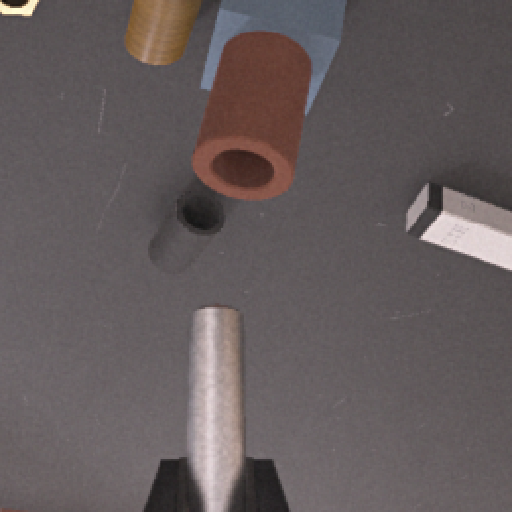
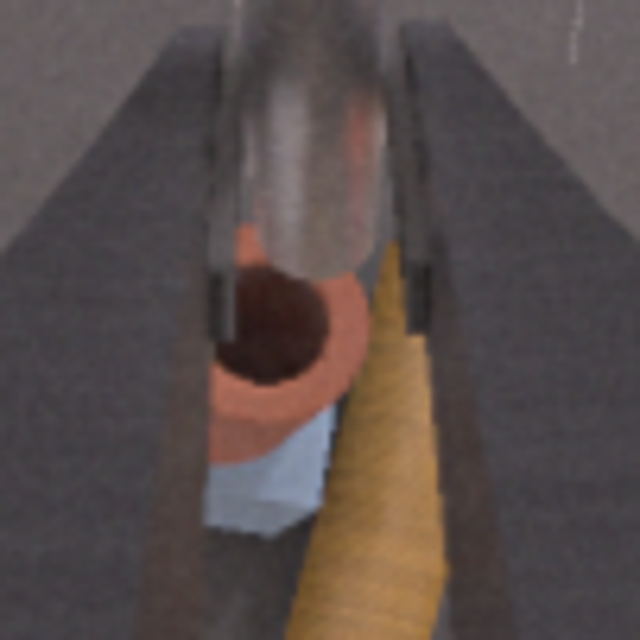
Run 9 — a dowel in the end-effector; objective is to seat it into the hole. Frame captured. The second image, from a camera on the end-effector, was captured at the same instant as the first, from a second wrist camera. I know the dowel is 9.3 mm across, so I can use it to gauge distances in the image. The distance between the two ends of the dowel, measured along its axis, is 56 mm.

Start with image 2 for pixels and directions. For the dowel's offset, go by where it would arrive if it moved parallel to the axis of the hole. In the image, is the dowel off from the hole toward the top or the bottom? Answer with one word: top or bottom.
top

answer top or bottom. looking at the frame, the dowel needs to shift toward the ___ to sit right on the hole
bottom

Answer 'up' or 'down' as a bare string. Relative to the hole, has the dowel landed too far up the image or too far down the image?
up

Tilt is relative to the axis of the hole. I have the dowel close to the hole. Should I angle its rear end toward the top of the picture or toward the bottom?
Bottom

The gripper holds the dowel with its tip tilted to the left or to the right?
The tip is tilted to the right.

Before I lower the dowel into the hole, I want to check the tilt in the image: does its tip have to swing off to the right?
No

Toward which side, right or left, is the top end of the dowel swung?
left
